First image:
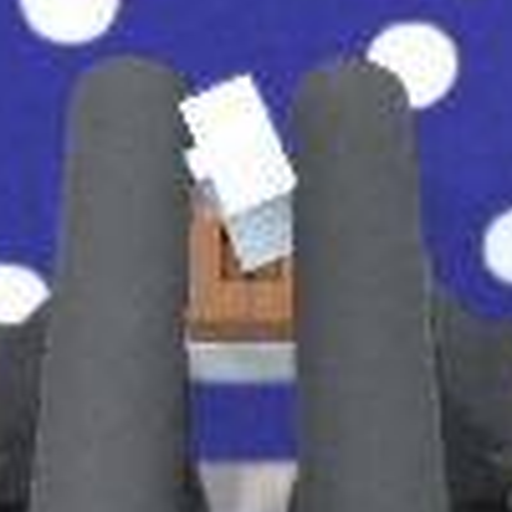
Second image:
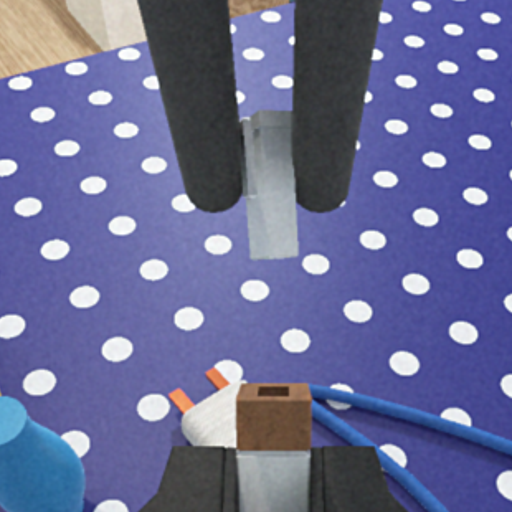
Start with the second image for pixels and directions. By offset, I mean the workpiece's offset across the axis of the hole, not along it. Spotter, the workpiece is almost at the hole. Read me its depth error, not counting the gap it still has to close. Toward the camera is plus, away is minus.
+4.9 mm

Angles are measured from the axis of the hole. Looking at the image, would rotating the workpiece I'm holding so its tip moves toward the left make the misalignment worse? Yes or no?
No
